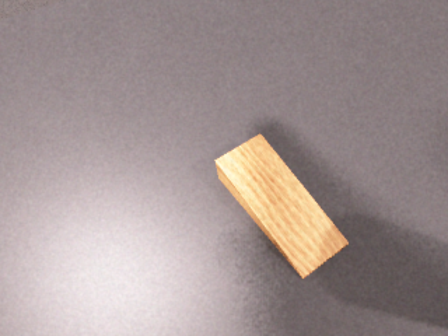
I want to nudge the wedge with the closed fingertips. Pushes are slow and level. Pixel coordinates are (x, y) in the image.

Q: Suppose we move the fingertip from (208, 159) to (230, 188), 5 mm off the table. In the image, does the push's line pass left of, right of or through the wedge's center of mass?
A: Left of it

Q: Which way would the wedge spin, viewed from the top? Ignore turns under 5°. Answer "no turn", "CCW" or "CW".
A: CCW
